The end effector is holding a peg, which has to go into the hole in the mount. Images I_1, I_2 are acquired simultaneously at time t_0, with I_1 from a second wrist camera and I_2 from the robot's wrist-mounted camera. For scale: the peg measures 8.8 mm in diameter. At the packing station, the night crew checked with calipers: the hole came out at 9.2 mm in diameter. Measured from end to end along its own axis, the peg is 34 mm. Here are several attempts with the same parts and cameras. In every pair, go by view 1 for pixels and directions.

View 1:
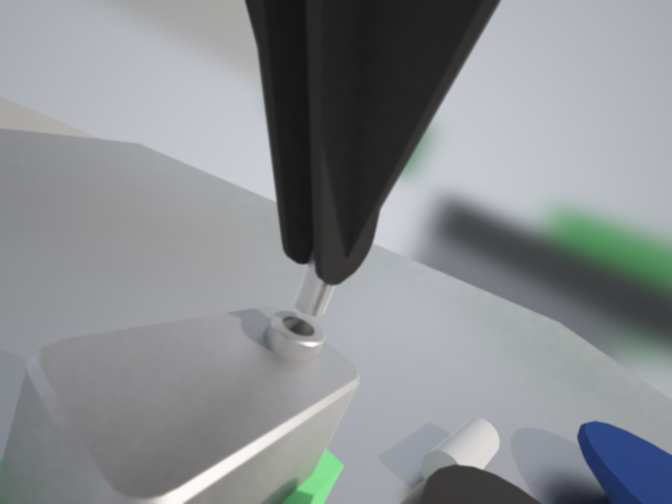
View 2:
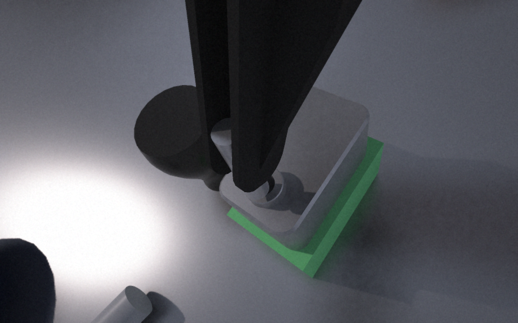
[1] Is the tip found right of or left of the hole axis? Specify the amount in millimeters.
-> right, 0.5 mm
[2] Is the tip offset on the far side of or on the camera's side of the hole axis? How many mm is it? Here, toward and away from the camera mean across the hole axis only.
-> far side, 3.6 mm
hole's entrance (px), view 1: (298, 326)
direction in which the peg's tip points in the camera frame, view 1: [-0.35, 0.89, 0.28]

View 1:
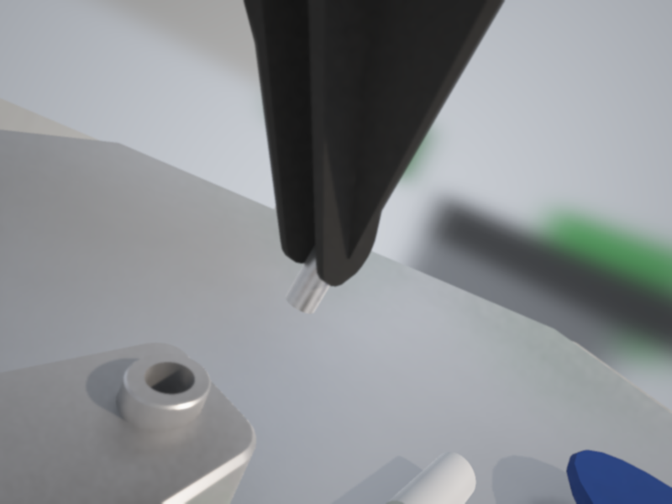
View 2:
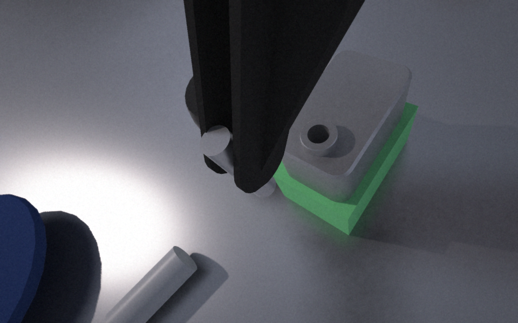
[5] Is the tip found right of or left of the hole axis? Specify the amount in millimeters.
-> right, 20.4 mm
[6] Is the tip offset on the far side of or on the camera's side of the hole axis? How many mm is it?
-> far side, 25.4 mm
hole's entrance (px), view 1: (170, 377)
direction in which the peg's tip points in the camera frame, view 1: [-0.50, 0.85, 0.17]
